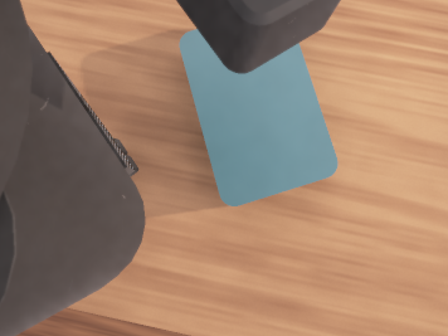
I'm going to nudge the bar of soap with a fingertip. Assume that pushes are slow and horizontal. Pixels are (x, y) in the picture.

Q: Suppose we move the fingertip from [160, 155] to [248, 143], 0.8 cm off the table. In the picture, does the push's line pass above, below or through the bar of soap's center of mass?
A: Below it

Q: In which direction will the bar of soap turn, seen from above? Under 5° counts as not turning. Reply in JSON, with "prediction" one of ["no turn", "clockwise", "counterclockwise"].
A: {"prediction": "counterclockwise"}
